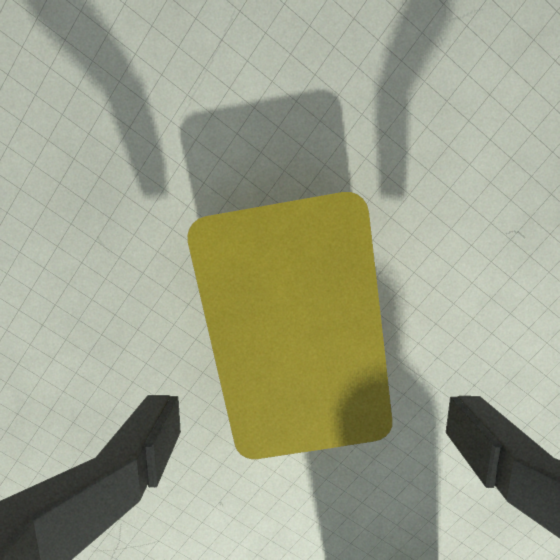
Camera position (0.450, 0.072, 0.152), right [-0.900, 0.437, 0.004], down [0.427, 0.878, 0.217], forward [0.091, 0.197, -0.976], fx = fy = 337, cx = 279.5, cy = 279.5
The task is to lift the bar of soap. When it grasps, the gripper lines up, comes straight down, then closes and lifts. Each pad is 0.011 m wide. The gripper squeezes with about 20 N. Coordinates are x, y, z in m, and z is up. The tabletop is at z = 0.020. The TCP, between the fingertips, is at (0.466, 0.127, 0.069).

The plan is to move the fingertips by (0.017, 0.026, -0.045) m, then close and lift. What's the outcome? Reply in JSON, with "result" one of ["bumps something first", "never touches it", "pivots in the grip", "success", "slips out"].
{"result": "slips out"}

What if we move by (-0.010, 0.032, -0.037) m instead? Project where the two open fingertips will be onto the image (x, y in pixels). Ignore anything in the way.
(268, 411) and (452, 411)

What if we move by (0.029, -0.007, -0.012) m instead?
(98, 408) and (334, 409)
